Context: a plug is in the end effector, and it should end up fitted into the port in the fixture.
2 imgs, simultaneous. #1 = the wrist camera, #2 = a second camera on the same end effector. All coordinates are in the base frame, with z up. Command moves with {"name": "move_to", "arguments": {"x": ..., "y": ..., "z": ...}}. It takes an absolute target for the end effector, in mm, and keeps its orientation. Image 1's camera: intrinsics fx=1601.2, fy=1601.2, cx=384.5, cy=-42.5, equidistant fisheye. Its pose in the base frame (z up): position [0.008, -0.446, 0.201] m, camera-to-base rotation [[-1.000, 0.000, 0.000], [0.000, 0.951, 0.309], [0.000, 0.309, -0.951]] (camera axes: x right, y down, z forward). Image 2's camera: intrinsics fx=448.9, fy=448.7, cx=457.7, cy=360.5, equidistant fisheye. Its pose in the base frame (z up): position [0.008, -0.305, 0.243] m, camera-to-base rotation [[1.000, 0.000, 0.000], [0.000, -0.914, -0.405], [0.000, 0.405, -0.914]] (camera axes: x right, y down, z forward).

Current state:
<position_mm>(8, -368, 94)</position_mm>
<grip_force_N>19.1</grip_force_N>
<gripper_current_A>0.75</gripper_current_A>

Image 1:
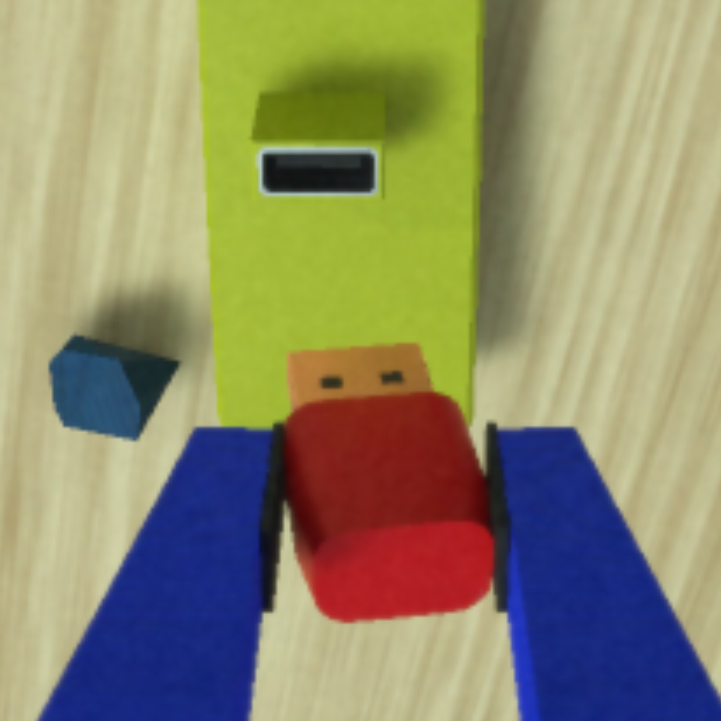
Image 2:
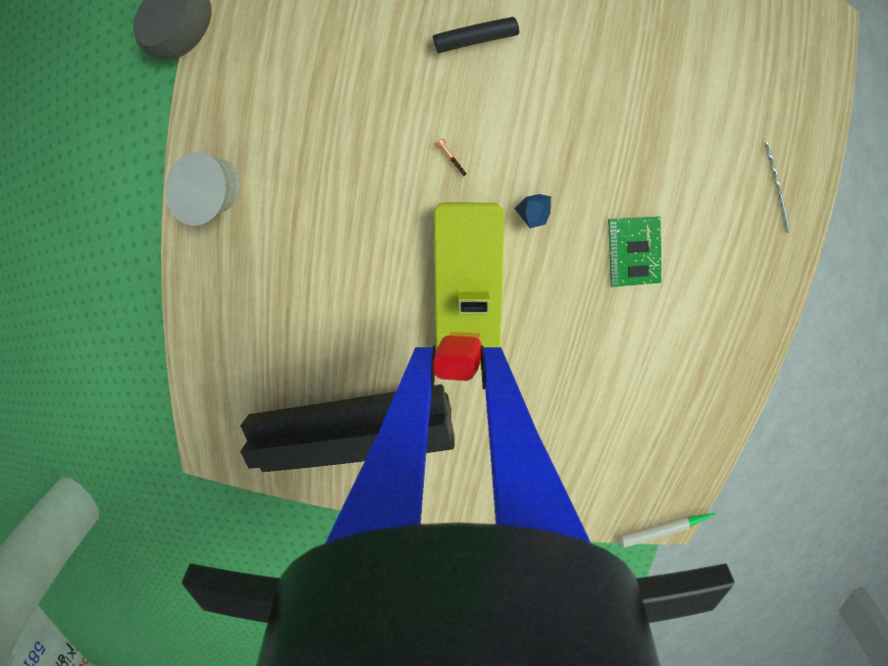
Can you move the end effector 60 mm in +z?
{"name": "move_to", "arguments": {"x": 8, "y": -368, "z": 154}}
